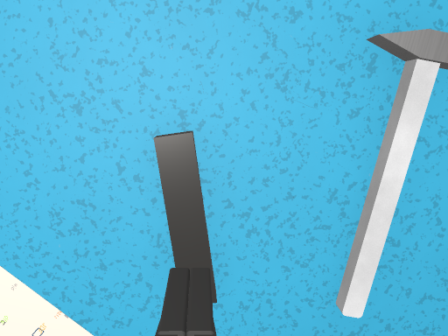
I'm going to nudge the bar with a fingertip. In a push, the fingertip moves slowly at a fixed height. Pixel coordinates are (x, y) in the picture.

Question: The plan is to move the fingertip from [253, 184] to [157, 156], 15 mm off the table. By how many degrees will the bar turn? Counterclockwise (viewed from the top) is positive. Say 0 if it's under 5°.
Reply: 25
